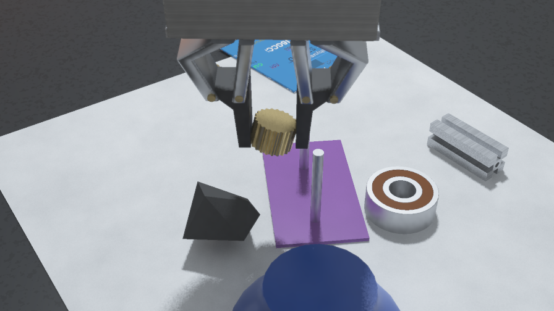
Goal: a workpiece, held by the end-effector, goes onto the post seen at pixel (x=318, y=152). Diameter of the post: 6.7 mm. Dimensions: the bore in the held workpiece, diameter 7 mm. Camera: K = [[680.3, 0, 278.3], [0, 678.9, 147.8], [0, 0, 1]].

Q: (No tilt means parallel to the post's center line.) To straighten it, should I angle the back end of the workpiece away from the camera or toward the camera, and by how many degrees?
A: Toward the camera, 5 degrees

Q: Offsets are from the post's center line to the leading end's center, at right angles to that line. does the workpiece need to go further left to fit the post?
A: no

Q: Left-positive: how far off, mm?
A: 28.9 mm

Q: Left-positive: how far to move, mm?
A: -28.9 mm

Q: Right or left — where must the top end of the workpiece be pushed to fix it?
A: It must be pushed to the left.

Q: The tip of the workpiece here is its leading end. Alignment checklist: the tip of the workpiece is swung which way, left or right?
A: left
